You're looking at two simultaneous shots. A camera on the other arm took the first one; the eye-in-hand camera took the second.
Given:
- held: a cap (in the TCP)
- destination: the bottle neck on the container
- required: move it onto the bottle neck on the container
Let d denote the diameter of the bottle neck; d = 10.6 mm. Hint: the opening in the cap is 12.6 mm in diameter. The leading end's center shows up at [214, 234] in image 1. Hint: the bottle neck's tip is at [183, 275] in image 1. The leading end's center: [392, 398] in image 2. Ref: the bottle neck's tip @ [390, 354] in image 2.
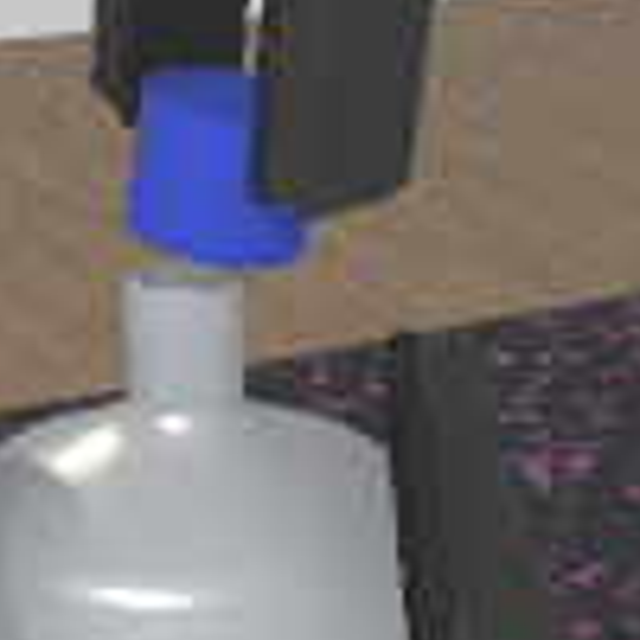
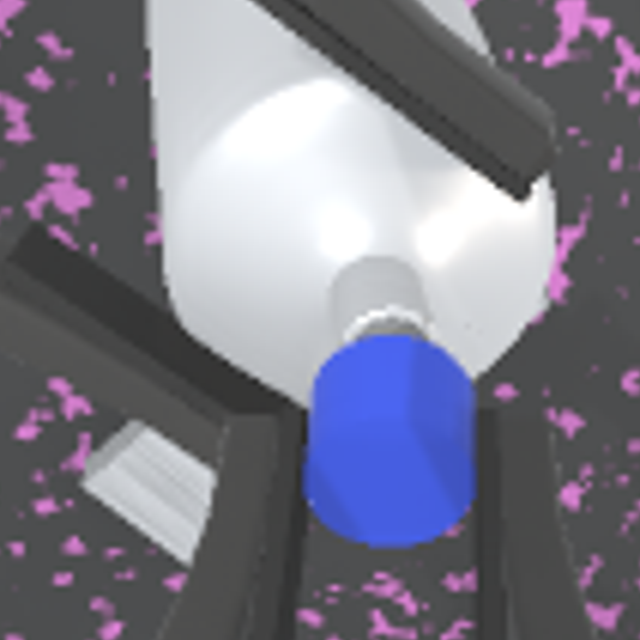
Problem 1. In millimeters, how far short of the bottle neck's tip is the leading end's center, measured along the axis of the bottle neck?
3.3 mm
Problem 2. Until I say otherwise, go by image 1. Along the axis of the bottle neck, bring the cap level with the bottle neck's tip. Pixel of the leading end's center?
[214, 269]
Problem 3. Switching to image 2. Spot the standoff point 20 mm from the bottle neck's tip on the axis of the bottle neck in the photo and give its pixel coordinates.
[418, 465]
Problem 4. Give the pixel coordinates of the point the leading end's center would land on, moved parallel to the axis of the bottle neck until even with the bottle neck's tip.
[388, 381]
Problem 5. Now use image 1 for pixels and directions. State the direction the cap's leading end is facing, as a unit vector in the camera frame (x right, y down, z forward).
[-0.18, 0.90, 0.40]
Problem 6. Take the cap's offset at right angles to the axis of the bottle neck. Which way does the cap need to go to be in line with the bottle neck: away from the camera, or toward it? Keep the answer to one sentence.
It needs to go toward the camera.
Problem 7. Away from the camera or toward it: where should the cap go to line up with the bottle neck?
Toward it
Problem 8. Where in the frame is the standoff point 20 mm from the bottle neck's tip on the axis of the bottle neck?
[181, 55]
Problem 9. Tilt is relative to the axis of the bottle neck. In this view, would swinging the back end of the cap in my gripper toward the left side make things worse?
No
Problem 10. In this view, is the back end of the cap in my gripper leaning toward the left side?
No
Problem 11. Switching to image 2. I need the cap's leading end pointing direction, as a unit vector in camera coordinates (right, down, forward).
[-0.02, -0.65, 0.76]
